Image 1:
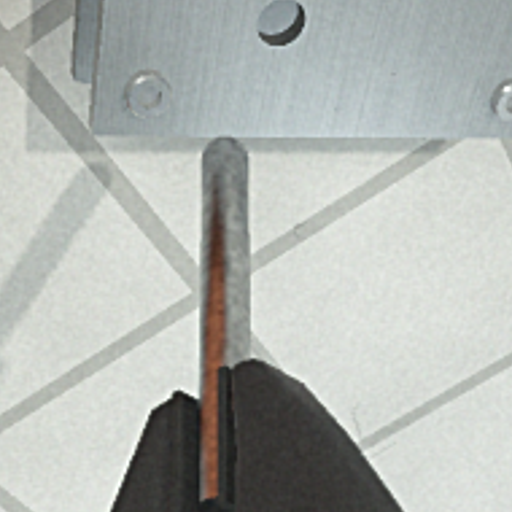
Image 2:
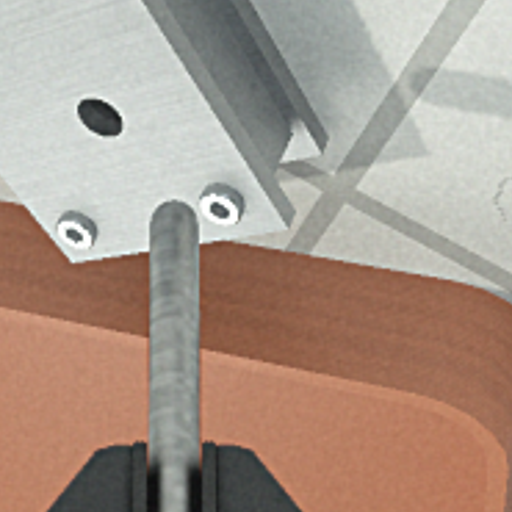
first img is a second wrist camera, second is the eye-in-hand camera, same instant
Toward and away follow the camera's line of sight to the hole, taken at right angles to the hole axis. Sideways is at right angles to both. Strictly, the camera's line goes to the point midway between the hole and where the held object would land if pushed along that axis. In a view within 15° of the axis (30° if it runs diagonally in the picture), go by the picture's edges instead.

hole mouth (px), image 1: (281,22)
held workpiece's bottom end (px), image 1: (225,142)
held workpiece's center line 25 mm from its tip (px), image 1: (225,343)
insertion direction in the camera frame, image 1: [-0.25, -0.72, 0.65]
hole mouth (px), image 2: (100,117)
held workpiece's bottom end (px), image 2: (174,206)
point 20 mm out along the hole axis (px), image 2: (22,258)
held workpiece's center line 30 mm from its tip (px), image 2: (174,459)
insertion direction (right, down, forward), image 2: [0.36, -0.84, 0.40]
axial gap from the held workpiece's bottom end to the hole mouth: 8.0 mm
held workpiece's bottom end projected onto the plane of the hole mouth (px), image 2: (202,150)
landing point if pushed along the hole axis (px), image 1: (206,103)
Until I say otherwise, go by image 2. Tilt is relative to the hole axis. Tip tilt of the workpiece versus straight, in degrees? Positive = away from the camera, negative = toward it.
+8°
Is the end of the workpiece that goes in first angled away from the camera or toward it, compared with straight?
away
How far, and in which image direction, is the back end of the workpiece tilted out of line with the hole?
20° to the right
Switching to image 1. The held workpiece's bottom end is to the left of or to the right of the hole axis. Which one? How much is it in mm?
left, 10.9 mm
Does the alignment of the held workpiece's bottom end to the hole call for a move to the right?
yes
